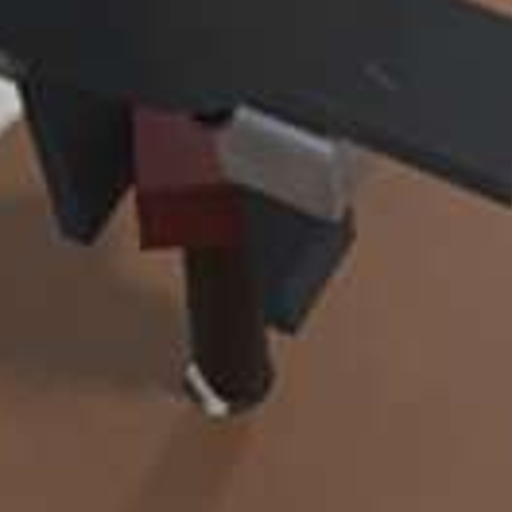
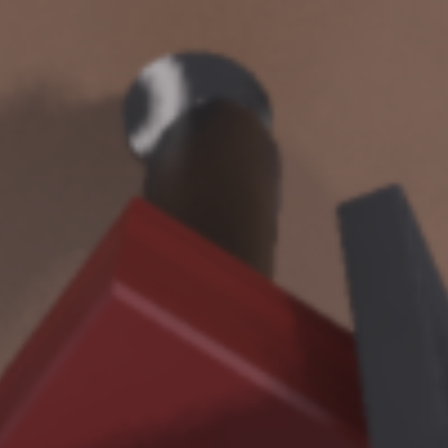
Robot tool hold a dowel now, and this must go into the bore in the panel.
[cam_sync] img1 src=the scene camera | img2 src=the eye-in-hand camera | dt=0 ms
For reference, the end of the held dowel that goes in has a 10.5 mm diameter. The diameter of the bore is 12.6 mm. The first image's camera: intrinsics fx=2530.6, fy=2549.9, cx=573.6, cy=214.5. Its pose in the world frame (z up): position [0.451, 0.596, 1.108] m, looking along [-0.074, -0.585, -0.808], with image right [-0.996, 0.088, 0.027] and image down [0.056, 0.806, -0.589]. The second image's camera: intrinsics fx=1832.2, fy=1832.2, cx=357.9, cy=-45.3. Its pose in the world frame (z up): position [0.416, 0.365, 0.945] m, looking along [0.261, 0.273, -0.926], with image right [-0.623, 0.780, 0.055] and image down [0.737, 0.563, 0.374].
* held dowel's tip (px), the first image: (233, 383)
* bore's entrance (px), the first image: (229, 376)
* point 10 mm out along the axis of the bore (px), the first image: (223, 336)
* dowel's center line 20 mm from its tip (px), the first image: (225, 291)
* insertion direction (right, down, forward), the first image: [-0.03, 0.59, 0.81]
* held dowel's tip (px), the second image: (220, 135)
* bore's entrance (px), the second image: (197, 120)
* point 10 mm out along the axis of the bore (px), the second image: (193, 178)
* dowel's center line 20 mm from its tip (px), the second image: (203, 244)
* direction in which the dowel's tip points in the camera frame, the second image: [-0.01, -0.30, 0.95]
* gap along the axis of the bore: 1 mm
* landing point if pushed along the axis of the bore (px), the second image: (220, 127)
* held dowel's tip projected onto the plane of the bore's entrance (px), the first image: (233, 388)

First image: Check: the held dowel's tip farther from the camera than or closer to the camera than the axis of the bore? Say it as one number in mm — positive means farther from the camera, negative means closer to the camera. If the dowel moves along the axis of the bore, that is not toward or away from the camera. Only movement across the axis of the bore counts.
-2

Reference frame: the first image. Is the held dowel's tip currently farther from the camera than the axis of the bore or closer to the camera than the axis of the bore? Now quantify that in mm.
2 mm closer

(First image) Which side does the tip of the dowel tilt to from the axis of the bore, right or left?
left

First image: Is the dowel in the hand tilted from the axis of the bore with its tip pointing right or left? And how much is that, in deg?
2° left

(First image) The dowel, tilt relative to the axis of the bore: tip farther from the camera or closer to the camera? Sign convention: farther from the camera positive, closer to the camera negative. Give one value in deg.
-4

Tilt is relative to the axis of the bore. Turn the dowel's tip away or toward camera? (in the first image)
away
